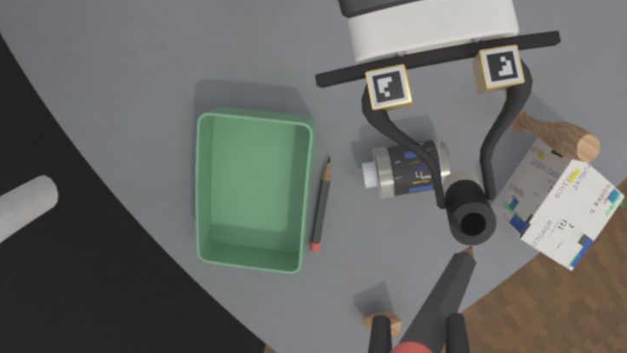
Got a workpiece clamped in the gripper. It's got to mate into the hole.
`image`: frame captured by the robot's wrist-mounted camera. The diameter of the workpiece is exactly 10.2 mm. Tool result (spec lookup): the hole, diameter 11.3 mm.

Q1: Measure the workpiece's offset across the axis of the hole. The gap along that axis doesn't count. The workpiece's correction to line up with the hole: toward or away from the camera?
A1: Toward
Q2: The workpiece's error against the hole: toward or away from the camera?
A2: Away
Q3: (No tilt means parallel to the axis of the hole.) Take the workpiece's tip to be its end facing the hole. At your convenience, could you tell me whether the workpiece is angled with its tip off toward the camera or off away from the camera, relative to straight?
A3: Away
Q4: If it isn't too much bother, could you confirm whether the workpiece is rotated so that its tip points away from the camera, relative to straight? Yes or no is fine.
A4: Yes
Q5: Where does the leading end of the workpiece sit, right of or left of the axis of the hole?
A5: left
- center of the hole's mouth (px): x=473, y=224
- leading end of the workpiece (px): x=470, y=247
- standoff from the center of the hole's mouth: 5.4 mm
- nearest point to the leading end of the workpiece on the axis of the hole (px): x=475, y=229
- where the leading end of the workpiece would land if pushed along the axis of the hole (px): x=469, y=241
